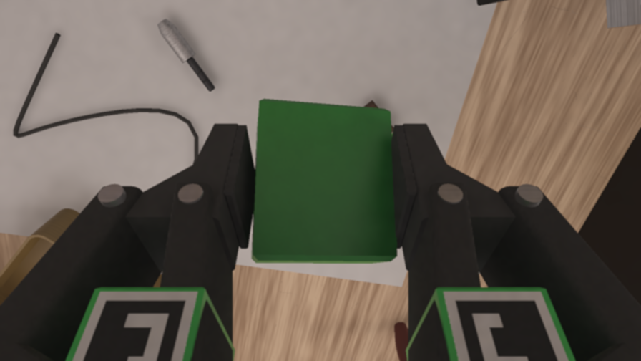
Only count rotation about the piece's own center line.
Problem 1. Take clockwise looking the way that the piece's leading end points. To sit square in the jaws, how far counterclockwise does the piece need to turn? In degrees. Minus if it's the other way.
11
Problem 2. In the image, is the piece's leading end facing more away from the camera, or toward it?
Away
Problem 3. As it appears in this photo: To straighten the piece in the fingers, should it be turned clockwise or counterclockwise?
Counterclockwise
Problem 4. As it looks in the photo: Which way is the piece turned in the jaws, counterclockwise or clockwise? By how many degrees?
Clockwise, 11°
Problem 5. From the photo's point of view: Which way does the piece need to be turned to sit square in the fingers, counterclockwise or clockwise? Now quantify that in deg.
Counterclockwise, 11°
